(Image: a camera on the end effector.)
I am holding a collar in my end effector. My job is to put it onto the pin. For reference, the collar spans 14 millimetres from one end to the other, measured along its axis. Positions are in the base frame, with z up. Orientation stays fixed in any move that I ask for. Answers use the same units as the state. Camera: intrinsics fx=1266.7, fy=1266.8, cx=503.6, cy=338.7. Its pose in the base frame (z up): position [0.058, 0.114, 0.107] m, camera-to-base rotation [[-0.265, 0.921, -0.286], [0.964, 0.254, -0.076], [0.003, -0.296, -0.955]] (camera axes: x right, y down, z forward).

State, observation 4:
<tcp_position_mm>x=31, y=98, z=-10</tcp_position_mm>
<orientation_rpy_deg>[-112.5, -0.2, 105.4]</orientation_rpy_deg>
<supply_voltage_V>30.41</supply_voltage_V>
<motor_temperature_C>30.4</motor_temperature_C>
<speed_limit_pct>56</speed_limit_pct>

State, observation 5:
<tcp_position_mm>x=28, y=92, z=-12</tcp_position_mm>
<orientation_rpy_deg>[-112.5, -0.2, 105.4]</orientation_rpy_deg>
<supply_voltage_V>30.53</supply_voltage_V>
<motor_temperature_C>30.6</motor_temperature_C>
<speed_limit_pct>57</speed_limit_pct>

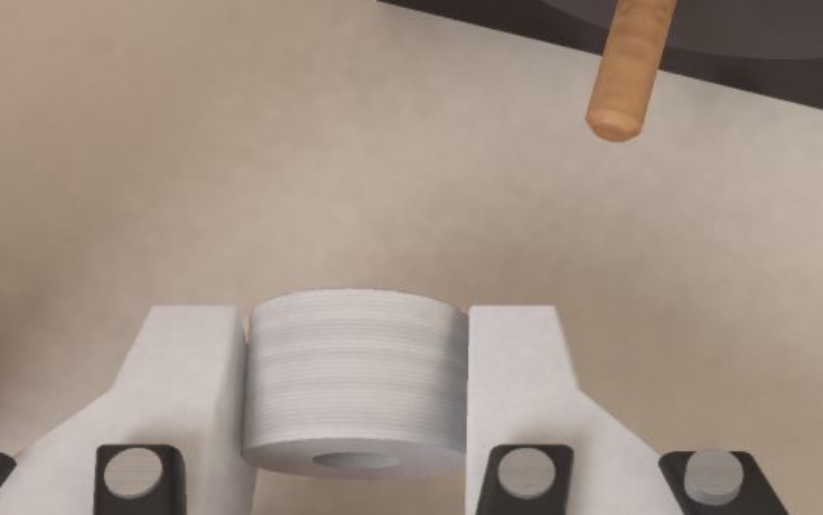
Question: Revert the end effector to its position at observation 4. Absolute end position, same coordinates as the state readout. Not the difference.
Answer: x=31, y=98, z=-10
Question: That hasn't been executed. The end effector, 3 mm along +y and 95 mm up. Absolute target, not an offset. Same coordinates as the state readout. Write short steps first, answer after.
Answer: Now at x=28, y=92, z=-12
Move by x=0, y=3, z=95
x: 28 + 0 = 28
y: 92 + 3 = 95
z: -12 + 95 = 83
Answer: x=28, y=95, z=83
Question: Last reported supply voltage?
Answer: 30.53 V
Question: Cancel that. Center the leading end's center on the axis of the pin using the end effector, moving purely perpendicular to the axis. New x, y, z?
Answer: x=28, y=110, z=-14
